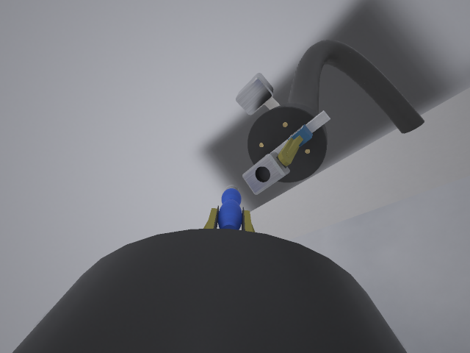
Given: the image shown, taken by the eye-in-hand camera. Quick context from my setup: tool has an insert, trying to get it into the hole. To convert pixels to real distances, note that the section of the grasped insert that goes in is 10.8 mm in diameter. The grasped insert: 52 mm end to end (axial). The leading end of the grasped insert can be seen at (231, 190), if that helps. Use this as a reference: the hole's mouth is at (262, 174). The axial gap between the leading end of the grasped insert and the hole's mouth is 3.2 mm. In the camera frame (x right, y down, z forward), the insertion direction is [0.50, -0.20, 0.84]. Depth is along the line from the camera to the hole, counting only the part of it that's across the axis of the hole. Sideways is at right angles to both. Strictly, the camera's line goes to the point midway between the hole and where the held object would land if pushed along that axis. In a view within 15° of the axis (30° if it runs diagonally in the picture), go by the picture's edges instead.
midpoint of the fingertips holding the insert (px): (230, 213)
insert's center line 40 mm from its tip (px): (230, 219)
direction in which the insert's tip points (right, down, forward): [0.02, -0.37, 0.93]
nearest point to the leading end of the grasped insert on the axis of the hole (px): (260, 175)
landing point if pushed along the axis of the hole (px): (233, 189)
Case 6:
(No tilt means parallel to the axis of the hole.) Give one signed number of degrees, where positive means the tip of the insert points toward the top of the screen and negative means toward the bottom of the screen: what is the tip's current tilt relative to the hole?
21.8
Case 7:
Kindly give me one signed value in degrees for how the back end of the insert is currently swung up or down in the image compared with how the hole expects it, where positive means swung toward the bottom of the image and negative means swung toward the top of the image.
+21.8°
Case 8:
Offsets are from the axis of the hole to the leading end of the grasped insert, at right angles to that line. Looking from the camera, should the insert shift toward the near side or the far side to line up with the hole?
Near side
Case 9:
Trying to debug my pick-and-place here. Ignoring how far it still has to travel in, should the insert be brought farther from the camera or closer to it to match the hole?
Closer
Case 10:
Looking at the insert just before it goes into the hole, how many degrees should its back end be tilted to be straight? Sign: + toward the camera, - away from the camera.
-21.5°
